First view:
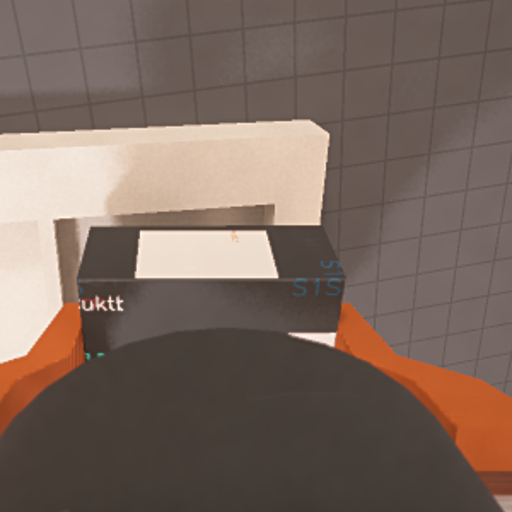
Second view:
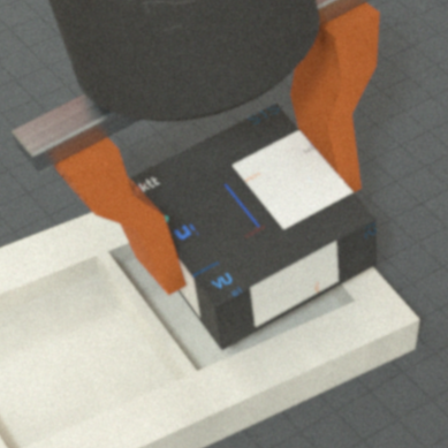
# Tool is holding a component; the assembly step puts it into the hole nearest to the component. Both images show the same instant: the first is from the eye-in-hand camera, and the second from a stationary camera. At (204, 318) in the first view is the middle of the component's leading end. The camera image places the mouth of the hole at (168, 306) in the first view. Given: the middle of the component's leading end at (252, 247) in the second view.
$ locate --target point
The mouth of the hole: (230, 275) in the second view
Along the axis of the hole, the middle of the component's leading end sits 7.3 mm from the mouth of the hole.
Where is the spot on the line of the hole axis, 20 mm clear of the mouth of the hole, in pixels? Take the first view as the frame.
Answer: (182, 356)
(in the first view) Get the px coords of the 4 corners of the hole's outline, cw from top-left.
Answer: (52, 219), (275, 203), (262, 377), (72, 399)
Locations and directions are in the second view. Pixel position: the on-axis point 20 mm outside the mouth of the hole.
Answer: (231, 224)
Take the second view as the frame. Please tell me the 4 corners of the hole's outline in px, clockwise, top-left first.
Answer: (107, 251), (260, 190), (355, 300), (197, 371)
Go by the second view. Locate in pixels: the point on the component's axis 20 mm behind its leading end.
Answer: (247, 202)
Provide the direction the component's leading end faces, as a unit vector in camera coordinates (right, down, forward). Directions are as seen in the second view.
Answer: [0.06, 0.59, 0.81]
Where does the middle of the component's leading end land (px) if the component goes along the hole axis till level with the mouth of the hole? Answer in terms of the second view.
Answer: (251, 265)
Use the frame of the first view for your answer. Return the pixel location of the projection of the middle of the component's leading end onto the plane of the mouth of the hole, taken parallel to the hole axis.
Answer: (198, 302)
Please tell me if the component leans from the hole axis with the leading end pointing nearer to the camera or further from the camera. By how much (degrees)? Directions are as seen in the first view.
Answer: Nearer, 1°
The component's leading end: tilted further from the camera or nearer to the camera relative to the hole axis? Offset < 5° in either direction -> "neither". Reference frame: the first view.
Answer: neither
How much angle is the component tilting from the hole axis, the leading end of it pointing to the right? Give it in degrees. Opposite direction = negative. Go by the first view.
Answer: 10
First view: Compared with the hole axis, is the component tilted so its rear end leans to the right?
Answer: No
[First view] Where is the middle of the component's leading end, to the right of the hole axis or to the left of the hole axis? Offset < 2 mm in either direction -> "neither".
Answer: Right
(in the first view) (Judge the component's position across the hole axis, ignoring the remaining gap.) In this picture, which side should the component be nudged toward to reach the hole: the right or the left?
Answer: It should be nudged toward the left.
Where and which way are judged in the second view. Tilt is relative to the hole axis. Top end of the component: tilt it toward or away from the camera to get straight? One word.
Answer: away
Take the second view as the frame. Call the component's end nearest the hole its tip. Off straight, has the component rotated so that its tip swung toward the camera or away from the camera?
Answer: Away from the camera
